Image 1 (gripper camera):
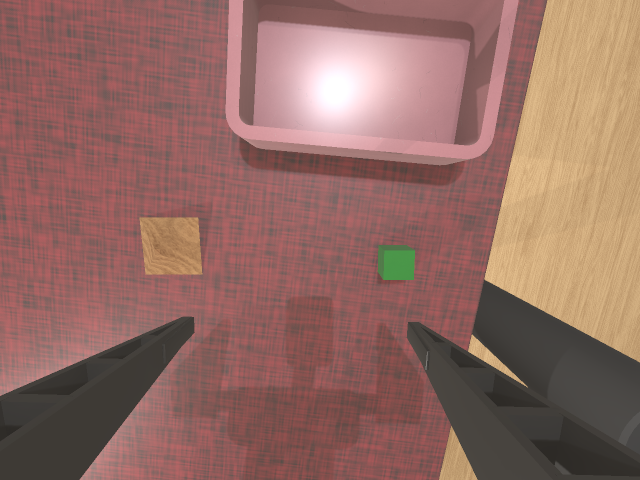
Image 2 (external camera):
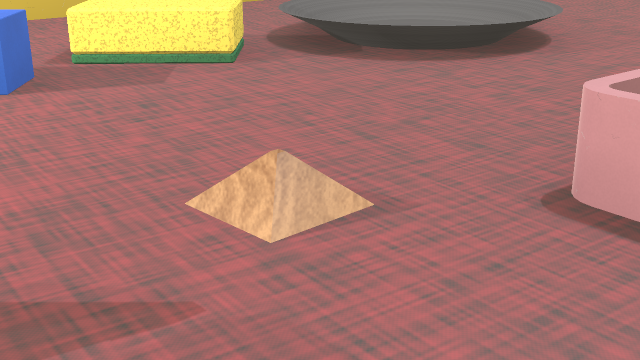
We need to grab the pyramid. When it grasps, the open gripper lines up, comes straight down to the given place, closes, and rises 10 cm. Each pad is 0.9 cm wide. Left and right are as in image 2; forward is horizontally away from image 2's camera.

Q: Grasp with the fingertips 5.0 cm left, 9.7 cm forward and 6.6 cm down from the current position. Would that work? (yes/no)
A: no
